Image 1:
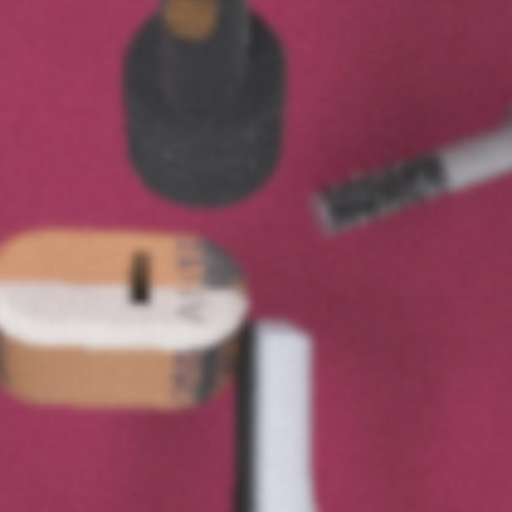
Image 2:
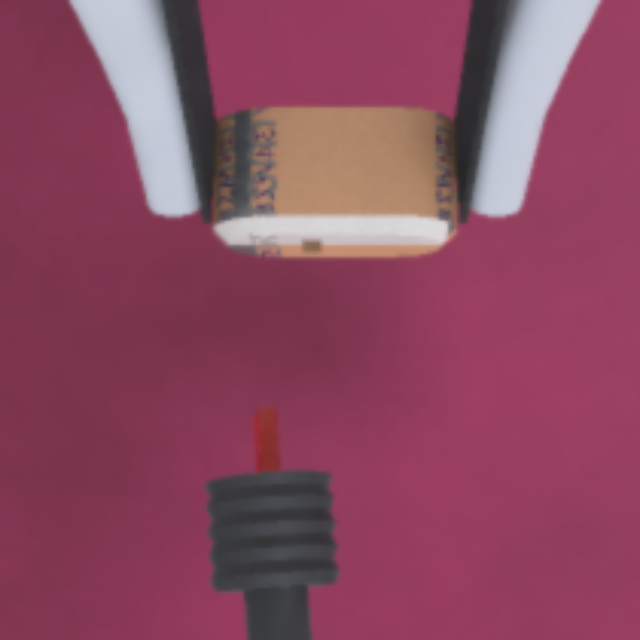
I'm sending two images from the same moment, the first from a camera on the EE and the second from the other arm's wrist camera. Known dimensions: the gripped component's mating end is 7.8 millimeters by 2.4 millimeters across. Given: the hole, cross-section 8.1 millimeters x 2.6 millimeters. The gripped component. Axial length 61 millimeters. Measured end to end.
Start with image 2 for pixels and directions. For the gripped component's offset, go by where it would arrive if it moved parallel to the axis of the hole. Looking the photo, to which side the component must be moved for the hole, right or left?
Right
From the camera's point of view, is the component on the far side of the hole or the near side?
The near side
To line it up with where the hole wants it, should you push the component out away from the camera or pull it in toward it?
Push out
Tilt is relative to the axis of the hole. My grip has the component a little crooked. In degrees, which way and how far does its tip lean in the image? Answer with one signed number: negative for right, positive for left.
4°
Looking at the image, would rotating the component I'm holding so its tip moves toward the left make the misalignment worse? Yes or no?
Yes
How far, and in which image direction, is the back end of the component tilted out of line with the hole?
4° to the right
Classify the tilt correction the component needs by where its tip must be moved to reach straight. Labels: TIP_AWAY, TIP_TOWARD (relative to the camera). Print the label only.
TIP_TOWARD
